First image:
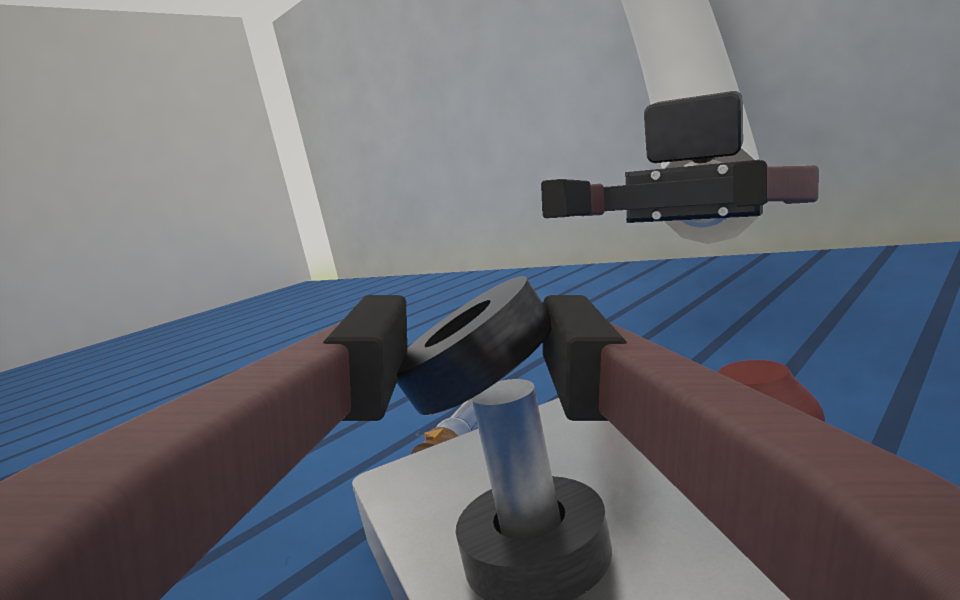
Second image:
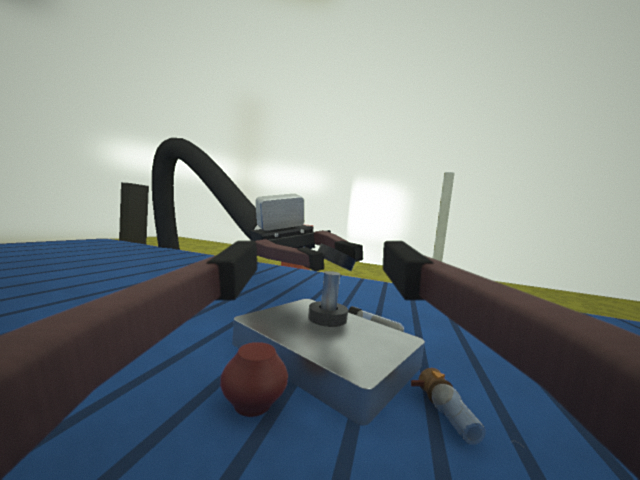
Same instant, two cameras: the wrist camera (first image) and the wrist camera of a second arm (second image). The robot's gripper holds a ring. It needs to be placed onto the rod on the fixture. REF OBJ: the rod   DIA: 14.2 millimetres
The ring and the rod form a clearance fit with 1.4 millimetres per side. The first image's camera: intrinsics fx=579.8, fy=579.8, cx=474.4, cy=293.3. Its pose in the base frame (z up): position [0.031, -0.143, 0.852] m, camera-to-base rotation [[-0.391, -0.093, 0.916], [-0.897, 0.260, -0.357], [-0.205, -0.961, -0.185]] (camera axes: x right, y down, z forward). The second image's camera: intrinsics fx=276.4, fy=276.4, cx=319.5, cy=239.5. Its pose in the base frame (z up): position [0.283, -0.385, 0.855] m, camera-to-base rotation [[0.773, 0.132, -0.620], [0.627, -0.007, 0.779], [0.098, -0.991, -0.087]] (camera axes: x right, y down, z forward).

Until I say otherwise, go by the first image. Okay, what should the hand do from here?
Swing the ring's tail end 22.2° right and 2.3° towards the camera, pivoting on its bottom. Move the ring 2 mm right and 4 mm away from the camera. Then slide it straight on.
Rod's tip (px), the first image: (502,391)
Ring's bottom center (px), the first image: (485,363)
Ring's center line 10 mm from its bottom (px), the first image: (458,325)
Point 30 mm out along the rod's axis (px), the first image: (475,260)
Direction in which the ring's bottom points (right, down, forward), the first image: [0.56, 0.82, 0.13]
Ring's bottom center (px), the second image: (333,262)
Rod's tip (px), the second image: (332,273)
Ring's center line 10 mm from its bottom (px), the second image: (338,252)
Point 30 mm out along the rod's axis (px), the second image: (335,239)
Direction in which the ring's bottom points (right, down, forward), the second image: [-0.44, 0.90, -0.08]
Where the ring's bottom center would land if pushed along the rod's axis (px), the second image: (332,272)
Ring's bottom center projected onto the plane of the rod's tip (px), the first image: (493,399)
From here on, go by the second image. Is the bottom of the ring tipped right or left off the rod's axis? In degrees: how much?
19.7° left
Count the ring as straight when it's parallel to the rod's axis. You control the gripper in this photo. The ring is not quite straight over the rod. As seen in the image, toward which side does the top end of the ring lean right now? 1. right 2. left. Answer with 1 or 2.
1
